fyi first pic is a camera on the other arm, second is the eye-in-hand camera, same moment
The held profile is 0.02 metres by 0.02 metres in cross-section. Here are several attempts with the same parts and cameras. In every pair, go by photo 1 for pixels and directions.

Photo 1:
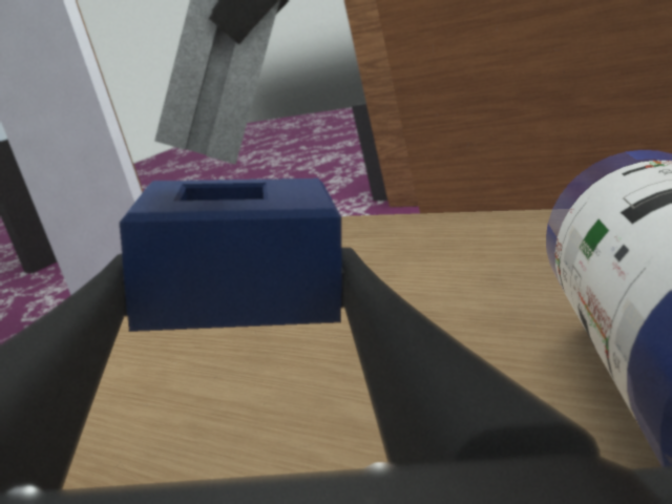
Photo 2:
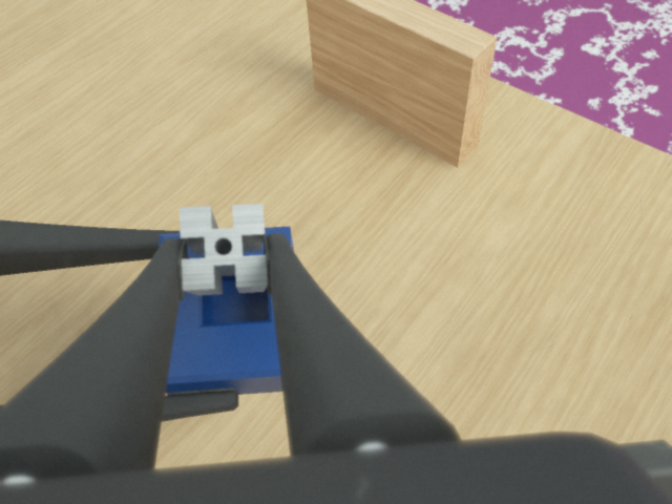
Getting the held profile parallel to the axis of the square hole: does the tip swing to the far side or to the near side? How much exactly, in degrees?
Far side, 6 degrees
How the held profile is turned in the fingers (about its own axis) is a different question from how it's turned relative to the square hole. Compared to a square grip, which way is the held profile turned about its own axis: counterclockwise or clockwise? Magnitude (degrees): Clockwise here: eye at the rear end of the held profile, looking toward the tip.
0 degrees
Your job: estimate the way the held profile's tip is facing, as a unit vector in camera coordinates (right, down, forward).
[-0.28, 0.95, 0.13]

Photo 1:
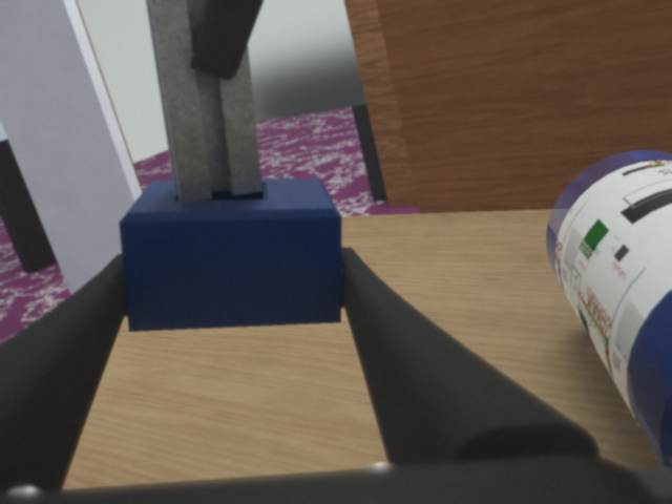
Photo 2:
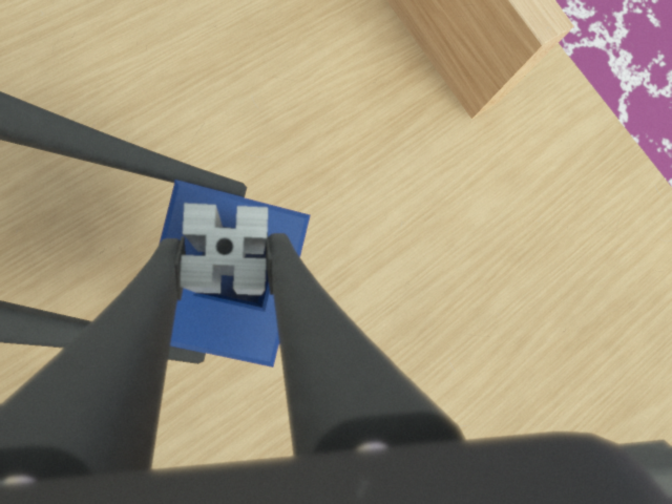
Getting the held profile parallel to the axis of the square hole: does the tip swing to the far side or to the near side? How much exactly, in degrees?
Near side, 5 degrees
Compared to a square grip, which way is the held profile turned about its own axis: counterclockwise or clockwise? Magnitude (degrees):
Clockwise, 6 degrees
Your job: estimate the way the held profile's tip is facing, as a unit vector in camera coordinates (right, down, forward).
[0.05, 0.93, 0.37]

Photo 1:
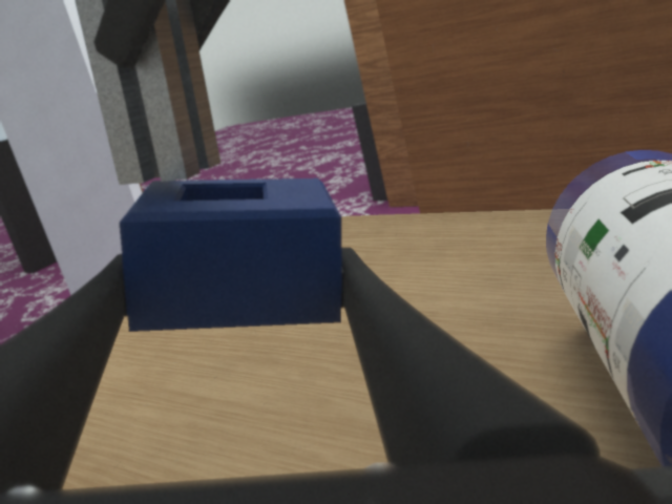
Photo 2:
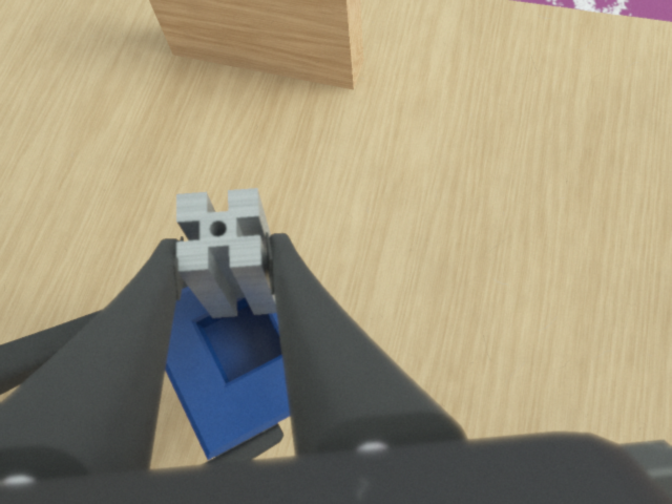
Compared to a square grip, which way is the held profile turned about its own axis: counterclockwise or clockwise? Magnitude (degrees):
Clockwise, 1 degree
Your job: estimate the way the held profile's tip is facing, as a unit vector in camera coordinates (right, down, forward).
[0.14, 0.94, 0.30]
